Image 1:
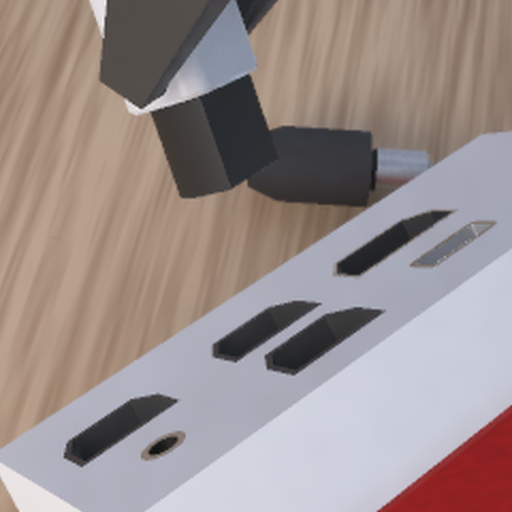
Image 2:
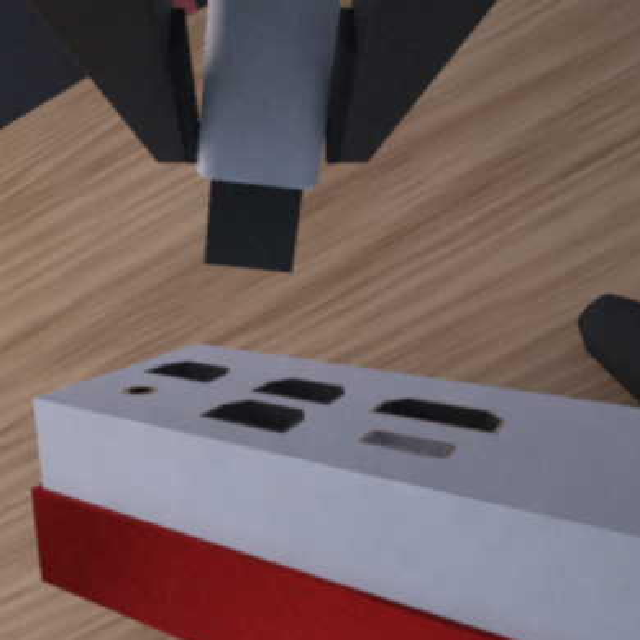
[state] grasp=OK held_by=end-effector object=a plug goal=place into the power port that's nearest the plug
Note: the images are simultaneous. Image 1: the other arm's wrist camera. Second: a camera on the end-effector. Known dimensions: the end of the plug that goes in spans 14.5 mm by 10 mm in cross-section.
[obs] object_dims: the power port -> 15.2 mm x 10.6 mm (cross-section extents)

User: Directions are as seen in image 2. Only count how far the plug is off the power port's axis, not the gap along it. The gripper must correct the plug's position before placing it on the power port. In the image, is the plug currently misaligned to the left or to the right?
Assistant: To the left
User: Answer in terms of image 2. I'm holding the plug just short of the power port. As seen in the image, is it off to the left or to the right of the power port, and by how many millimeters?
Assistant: To the left, 1.5 mm
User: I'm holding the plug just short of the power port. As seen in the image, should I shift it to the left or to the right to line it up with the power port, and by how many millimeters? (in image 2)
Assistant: To the right, 1.5 mm
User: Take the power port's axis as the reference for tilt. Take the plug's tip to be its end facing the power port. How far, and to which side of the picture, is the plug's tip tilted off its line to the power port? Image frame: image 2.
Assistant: 6.2° to the left
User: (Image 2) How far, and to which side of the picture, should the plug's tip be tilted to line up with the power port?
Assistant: 6.2° to the right
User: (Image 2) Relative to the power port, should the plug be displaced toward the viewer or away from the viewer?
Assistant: Toward the viewer
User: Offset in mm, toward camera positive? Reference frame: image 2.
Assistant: -1.1 mm
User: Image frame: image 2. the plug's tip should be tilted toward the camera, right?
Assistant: yes
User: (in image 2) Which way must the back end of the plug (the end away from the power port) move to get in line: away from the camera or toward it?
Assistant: Away from the camera
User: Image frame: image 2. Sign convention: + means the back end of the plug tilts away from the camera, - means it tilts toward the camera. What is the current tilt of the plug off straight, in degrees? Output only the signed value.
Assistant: -4.1
